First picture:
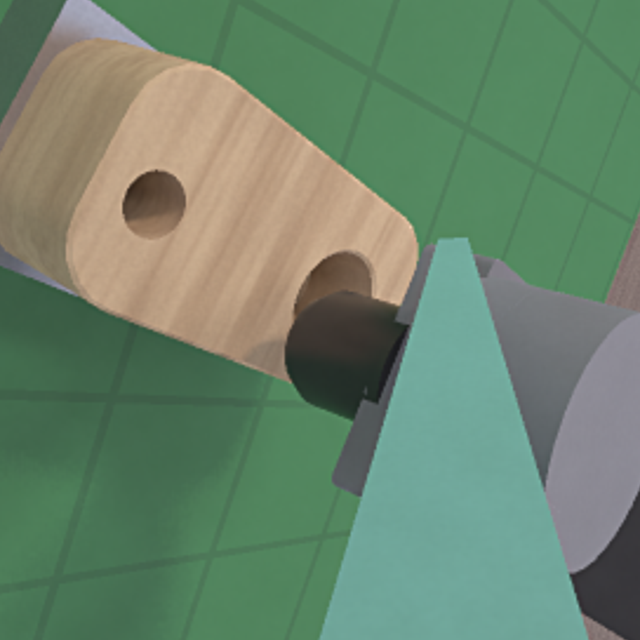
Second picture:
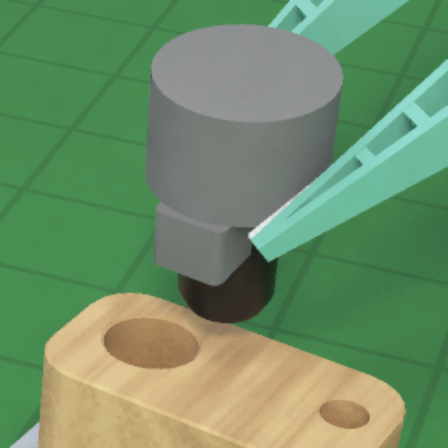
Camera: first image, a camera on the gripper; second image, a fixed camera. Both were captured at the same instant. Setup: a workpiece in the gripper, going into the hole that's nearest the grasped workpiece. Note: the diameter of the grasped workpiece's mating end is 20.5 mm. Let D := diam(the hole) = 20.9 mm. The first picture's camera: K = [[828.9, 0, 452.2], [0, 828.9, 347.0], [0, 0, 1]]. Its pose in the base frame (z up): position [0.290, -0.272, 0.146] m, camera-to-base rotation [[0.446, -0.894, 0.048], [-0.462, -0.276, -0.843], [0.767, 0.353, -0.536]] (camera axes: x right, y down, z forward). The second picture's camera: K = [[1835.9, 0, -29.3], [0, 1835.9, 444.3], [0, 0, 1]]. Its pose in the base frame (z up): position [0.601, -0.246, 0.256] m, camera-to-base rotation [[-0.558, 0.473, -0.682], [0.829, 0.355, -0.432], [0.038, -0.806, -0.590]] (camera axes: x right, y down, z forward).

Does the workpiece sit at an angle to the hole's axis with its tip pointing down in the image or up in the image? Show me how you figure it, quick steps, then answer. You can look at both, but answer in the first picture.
Tip at (320, 344)
50 mm back along its center line: (577, 432)
If it were straight, that would be at (562, 469)
The difference has a component of 39.1 px up in the image
At about 7.11 px/mm, that's 39.1 / 7.11 = 5.5 mm
Its rear end leans asin(5.5 / 50) = 6° that way, so its tip points down in the image
Answer: down

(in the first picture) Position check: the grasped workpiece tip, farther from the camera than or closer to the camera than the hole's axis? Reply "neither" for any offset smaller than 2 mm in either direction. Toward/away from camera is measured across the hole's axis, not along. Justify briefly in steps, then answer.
The first picture: tip at (320, 344), hole at (336, 305)
The second picture: tip at (224, 298), hole at (151, 340)
Let g be the gap along the axis, d the offset away from the first picture's camera, and s the offset downward in the first picture
s ≈ 7.7 mm
In the first picture it looks 0.4 mm out along the axis: 0.76 g + 0.65 d - 0.02 s = 0.4
In the second picture it looks 14.6 mm across the axis (right is positive): -0.9 d + 0.43 s = 14.6
Solving: g = 11.5 mm, d = -12.5 mm
Answer: closer

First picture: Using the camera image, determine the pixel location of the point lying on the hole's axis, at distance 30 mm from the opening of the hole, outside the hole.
(456, 361)

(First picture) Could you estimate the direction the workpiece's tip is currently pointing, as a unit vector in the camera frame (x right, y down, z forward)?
[-0.81, -0.25, 0.53]

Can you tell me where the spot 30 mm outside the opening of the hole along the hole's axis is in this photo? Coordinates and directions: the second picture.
(165, 219)

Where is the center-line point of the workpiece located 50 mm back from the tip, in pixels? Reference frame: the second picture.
(244, 95)

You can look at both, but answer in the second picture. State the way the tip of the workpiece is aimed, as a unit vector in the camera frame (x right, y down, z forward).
[0.02, 0.75, 0.67]

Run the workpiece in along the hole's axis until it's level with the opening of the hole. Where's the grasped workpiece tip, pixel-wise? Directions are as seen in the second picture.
(218, 343)

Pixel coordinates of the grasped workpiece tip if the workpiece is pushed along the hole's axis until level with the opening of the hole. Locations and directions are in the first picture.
(277, 321)

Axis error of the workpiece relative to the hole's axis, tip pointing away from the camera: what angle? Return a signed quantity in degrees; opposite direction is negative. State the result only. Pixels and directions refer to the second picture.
6

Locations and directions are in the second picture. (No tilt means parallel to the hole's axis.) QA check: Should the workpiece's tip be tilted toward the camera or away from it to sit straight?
The tip should be tilted 6° toward the camera.
